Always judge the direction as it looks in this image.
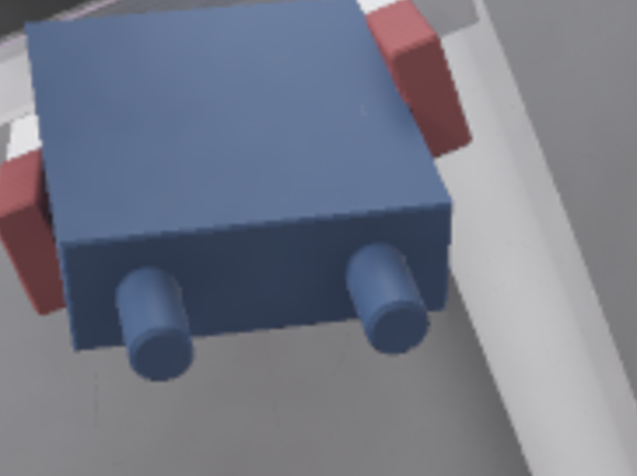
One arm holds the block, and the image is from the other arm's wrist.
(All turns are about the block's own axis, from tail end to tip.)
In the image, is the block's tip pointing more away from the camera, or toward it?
Toward
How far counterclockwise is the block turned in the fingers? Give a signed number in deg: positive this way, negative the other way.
-18
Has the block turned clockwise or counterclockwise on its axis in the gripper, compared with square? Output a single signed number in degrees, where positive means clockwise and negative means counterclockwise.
18
